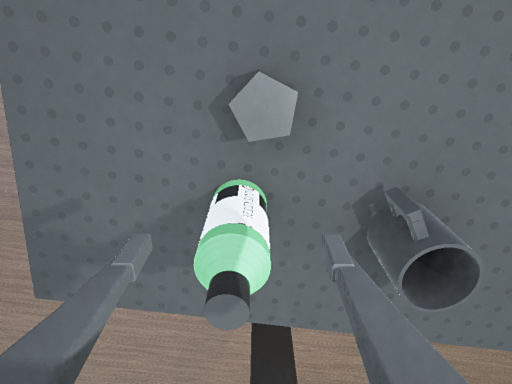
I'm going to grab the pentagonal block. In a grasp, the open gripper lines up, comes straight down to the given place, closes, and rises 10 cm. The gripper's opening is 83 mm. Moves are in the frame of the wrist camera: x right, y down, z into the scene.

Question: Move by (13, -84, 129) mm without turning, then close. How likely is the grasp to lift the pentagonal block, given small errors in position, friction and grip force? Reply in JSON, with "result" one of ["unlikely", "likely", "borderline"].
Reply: {"result": "likely"}

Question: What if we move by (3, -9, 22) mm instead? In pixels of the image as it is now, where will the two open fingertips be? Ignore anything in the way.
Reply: (169, 218) and (317, 219)

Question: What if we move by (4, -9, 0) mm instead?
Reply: (159, 223) and (328, 224)

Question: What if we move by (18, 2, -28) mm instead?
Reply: (173, 256) and (378, 257)

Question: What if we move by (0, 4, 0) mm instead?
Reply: (152, 249) and (320, 250)

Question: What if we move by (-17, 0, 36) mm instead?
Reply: (143, 232) and (280, 232)

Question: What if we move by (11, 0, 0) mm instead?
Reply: (173, 241) and (342, 242)

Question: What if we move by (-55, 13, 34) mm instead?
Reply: (79, 254) and (217, 255)

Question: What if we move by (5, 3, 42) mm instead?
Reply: (182, 235) and (315, 236)
